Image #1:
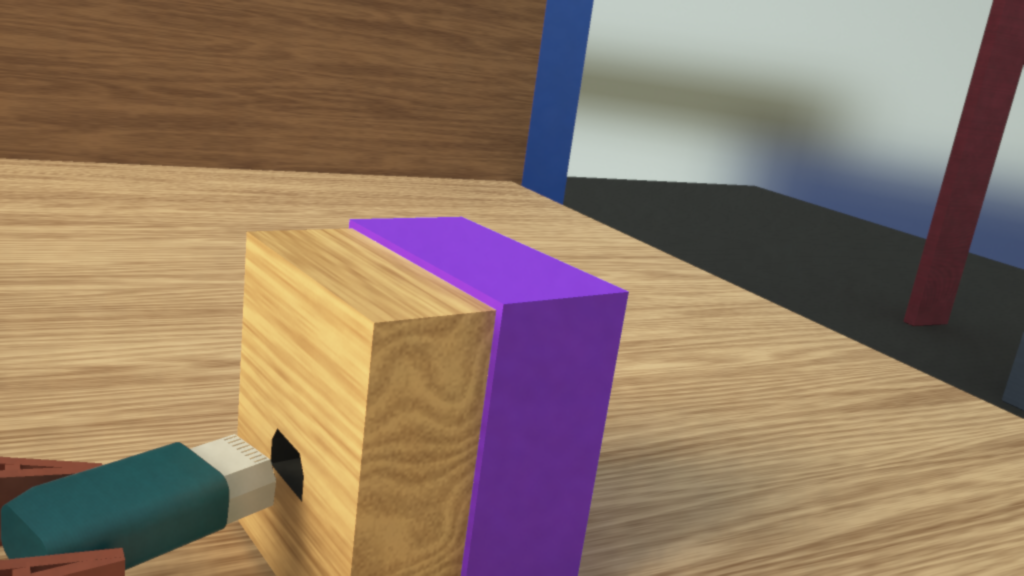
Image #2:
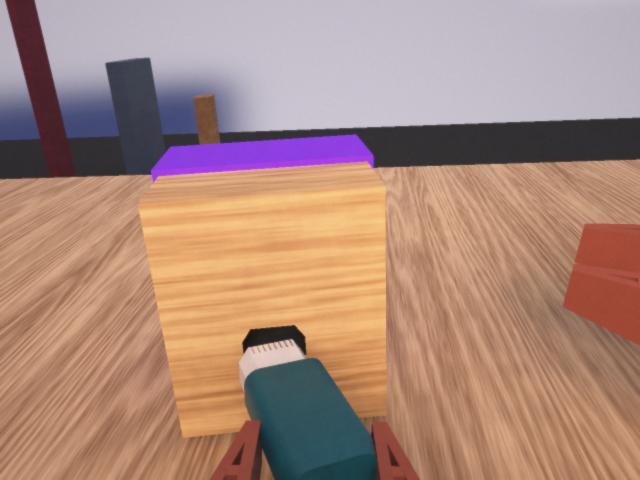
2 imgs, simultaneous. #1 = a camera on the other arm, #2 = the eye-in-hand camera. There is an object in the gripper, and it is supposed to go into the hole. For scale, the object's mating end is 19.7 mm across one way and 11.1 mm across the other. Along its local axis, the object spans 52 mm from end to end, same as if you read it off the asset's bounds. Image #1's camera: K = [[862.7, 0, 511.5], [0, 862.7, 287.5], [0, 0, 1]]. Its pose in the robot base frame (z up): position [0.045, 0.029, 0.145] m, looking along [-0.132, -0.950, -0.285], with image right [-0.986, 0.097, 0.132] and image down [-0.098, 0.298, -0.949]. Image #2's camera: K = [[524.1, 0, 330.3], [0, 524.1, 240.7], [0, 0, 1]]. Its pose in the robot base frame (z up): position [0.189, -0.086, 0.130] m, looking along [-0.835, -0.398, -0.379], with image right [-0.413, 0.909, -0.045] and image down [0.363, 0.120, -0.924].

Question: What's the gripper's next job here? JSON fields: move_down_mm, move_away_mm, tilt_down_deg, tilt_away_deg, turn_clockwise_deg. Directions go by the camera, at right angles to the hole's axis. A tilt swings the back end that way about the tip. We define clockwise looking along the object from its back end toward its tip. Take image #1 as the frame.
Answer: {"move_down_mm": 0.6, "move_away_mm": -1.0, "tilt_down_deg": -8, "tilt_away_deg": 14, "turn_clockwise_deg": -4}
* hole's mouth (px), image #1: (286, 461)
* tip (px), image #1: (250, 466)
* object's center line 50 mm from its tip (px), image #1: (37, 544)
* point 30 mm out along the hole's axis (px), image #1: (160, 486)
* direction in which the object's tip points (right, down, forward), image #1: [0.61, -0.15, 0.78]
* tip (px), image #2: (270, 358)
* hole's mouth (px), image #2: (274, 342)
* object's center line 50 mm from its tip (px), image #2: (332, 475)
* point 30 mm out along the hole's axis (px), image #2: (275, 403)
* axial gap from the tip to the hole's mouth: 8.7 mm
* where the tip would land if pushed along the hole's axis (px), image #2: (270, 343)
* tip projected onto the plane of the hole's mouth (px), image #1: (285, 459)
